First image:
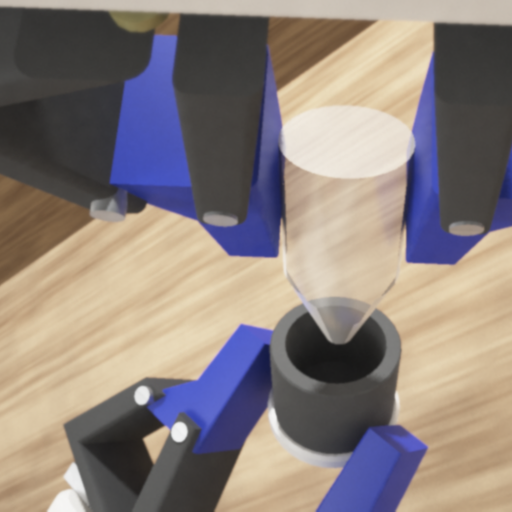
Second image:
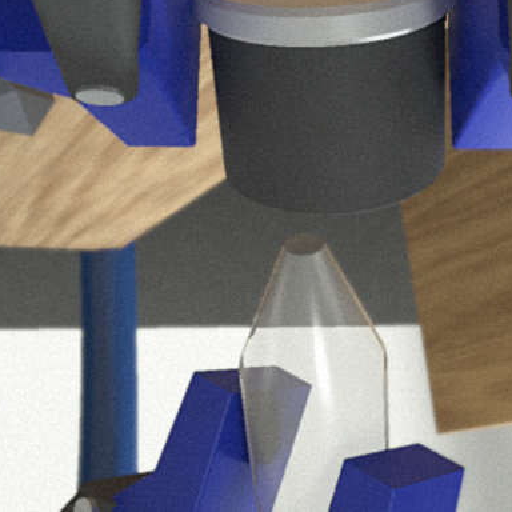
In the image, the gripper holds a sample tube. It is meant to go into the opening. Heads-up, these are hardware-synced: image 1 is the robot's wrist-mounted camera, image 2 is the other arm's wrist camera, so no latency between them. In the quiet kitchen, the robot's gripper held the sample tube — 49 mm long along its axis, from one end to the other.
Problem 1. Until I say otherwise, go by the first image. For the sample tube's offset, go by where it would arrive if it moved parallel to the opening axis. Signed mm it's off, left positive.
-1 mm
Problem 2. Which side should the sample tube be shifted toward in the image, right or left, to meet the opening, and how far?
Left, 1 mm
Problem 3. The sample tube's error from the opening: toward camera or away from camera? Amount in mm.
Toward camera, 7 mm.
